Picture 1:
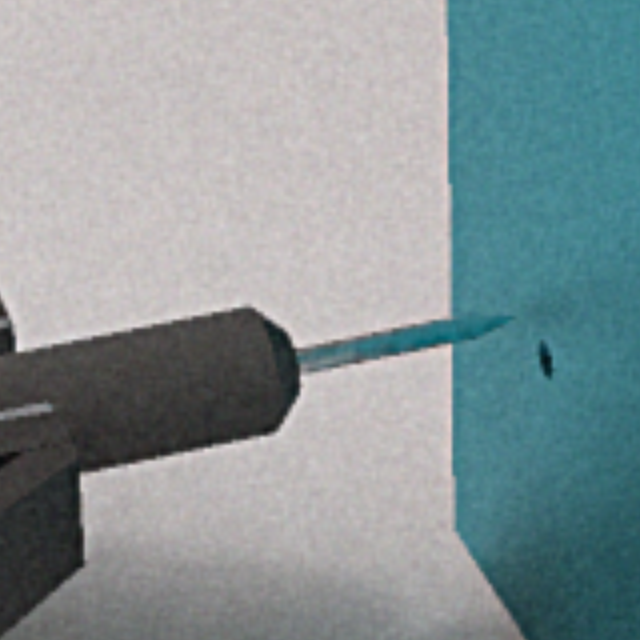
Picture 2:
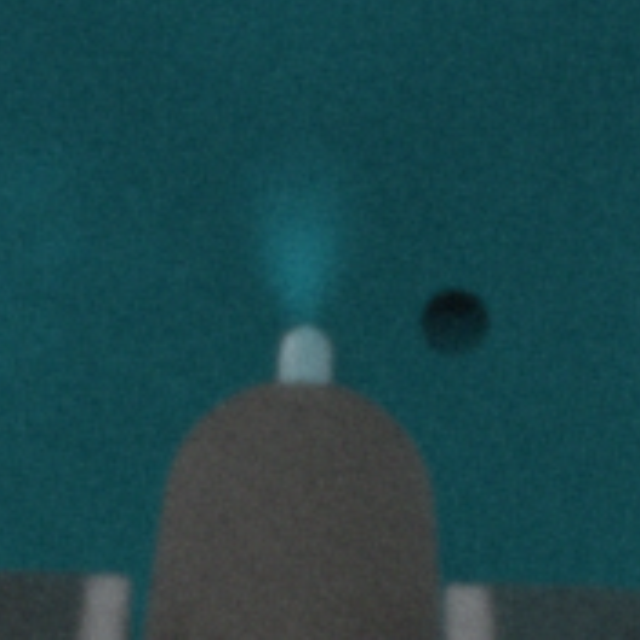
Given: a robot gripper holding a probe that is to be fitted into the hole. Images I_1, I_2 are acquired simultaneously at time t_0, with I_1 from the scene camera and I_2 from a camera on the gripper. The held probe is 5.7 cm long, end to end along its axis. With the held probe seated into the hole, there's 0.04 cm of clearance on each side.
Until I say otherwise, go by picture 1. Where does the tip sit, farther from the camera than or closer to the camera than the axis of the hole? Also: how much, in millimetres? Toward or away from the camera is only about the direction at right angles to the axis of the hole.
farther, 4.6 mm

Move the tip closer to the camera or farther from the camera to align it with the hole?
closer

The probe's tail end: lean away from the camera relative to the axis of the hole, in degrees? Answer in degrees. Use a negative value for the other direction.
1

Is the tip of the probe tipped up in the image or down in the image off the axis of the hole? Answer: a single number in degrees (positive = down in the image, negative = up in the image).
0
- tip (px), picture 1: (512, 317)
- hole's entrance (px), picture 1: (545, 359)
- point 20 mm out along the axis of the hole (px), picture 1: (261, 421)
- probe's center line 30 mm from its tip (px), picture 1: (85, 406)
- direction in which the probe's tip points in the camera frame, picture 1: [0.93, -0.20, 0.29]
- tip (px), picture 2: (306, 328)
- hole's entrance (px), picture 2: (455, 323)
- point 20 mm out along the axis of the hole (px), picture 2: (482, 533)
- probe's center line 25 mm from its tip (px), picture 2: (295, 607)
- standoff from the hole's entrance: 0.2 mm
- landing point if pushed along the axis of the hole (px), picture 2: (306, 327)
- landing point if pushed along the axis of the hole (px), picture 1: (515, 317)

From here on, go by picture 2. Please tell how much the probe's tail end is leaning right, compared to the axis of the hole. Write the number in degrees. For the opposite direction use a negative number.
-1
